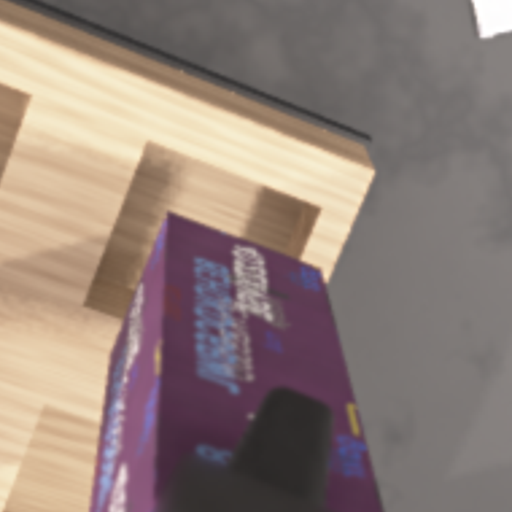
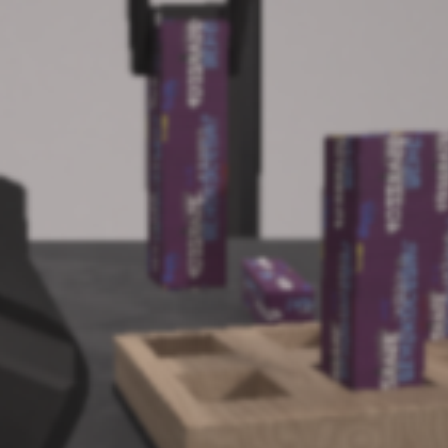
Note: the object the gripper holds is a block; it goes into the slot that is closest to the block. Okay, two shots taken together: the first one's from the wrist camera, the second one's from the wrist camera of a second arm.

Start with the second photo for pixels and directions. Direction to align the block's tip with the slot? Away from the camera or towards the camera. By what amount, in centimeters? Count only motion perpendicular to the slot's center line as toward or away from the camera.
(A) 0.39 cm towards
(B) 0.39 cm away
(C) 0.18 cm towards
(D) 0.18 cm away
C
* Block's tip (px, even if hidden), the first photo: (215, 309)
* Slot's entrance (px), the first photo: (202, 256)
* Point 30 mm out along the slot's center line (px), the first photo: (205, 324)
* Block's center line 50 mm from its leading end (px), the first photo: (223, 464)
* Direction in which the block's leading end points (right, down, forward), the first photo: [-0.19, -0.36, 0.91]
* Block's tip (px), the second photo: (185, 283)
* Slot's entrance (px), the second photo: (186, 345)
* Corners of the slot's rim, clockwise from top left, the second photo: (139, 337), (211, 333), (238, 353), (158, 358)
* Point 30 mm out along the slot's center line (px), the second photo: (186, 259)
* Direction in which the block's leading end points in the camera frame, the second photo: [0.02, 0.99, 0.12]
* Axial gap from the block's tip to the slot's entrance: 2.13 cm
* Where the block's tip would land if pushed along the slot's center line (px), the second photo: (186, 343)
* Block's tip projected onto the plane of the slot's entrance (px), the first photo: (213, 262)
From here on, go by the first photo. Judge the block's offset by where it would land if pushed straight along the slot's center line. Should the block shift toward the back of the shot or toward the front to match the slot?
Toward the front
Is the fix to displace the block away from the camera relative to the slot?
No
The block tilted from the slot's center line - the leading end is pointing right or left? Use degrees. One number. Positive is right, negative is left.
0.1
